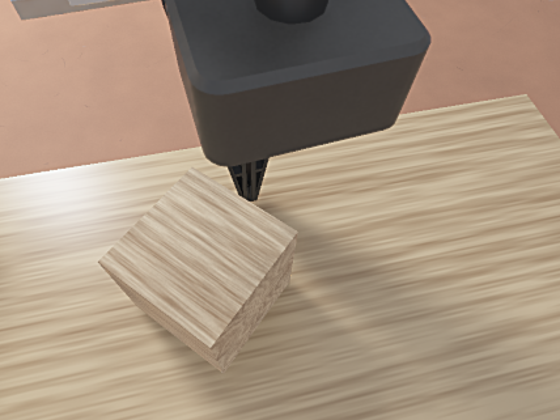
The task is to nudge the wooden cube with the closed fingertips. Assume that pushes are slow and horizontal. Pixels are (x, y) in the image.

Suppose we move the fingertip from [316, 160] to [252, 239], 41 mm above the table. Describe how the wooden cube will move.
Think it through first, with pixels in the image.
In the image, it goes mostly down.
The center of mass is at [208, 272]. Projected to the push's height, it's at [204, 260].
The push's line passes right of the center of mass.
Pushing down, right of the center of mass, turns it clockwise.
Answer: It slides, and turns clockwise by about 15° (seen from above).
